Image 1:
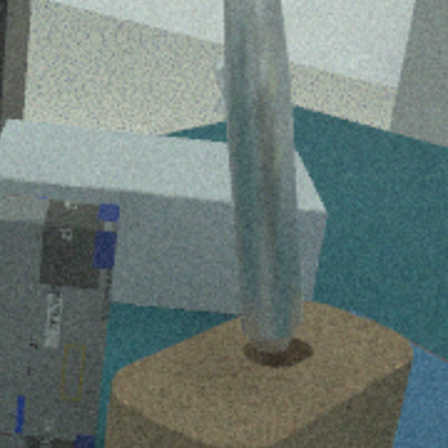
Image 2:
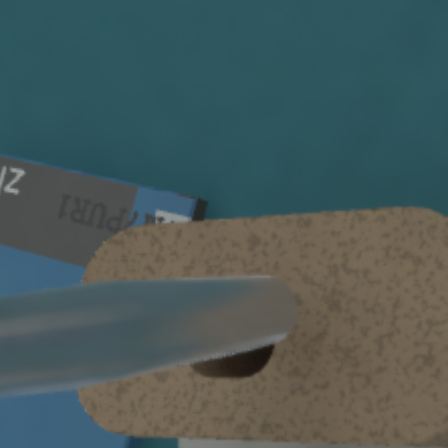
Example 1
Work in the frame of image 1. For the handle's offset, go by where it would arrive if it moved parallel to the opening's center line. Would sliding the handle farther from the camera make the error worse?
No
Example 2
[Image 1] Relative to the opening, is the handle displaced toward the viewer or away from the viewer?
Toward the viewer
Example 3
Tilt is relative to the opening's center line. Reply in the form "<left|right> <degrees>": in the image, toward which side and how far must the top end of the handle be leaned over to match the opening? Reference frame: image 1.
right 12
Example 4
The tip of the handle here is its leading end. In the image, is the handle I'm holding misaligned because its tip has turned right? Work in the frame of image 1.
Yes
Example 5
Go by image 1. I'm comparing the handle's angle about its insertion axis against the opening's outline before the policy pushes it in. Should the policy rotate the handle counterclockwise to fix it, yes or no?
No.
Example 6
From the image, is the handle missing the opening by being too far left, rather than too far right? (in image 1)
Yes
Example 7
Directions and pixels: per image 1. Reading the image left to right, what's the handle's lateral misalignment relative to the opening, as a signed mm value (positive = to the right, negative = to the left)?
-1 mm
